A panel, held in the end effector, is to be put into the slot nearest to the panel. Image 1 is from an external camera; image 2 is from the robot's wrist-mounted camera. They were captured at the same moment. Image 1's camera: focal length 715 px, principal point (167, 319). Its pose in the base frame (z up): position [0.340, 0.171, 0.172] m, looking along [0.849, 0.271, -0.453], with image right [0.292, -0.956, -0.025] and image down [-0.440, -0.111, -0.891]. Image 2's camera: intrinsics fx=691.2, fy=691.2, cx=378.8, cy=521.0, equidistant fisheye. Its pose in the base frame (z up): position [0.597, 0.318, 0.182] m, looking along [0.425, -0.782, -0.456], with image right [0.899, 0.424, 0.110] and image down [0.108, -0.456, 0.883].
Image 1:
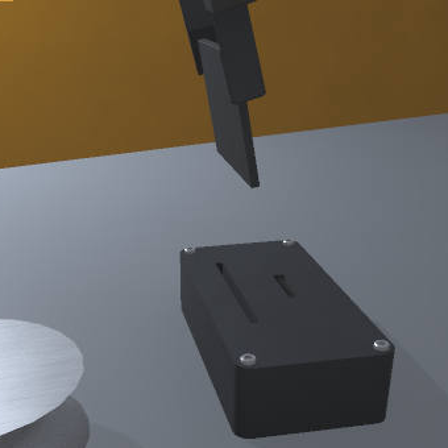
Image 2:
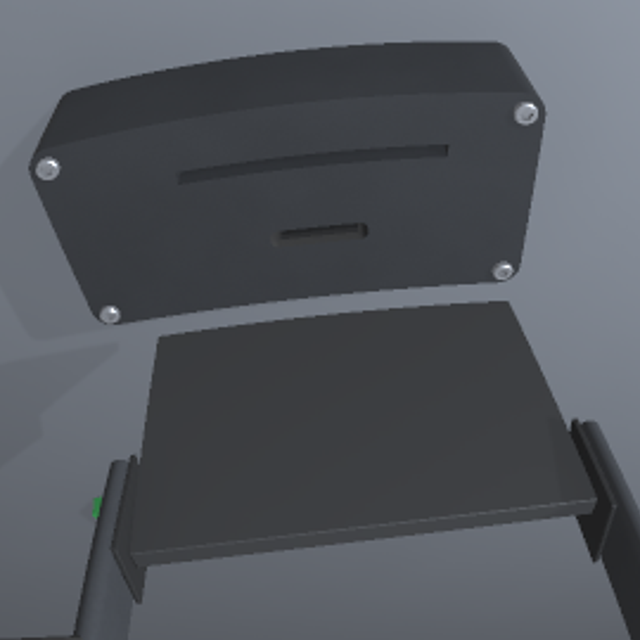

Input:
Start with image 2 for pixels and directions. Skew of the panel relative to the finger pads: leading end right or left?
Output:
Left

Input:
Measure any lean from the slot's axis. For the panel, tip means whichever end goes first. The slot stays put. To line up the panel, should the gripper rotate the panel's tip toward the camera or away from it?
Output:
Rotate the tip 10° toward the camera.

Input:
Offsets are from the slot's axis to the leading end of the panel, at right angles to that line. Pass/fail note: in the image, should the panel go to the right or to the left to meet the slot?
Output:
To the left
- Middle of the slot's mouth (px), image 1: (235, 290)
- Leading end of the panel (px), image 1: (236, 167)
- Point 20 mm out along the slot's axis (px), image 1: (236, 249)
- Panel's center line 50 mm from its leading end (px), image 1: (216, 46)
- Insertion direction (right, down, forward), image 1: [0.02, 0.89, 0.45]
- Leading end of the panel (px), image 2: (335, 320)
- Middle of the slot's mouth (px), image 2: (311, 160)
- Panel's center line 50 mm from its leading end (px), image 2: (367, 531)
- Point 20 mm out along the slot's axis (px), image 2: (315, 206)
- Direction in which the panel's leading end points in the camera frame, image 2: [-0.13, -0.79, 0.60]
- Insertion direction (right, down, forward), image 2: [-0.11, -0.88, 0.46]
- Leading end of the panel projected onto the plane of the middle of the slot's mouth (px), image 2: (319, 159)
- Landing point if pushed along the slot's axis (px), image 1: (234, 288)
